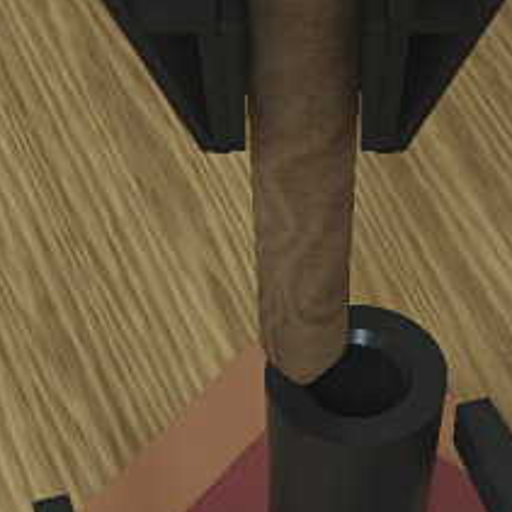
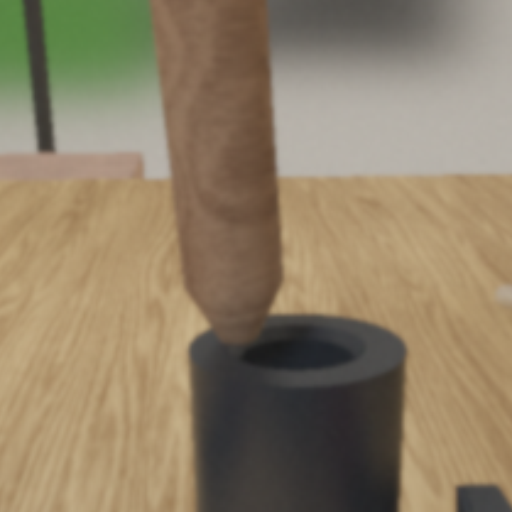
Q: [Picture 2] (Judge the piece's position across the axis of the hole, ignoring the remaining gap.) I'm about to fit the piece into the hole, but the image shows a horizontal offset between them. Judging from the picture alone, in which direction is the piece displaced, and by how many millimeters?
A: Left, 8.0 mm.
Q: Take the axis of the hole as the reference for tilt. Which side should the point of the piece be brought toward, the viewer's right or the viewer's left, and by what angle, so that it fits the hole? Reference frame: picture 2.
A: The viewer's left, 3°
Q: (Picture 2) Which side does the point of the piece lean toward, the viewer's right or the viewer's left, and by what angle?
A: The viewer's right, 3°
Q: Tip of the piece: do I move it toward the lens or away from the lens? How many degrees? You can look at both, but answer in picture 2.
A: Toward the lens, 7°
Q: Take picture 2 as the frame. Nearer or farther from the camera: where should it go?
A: nearer
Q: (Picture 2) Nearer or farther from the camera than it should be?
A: farther
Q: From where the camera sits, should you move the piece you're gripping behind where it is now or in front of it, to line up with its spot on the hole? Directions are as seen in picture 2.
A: In front
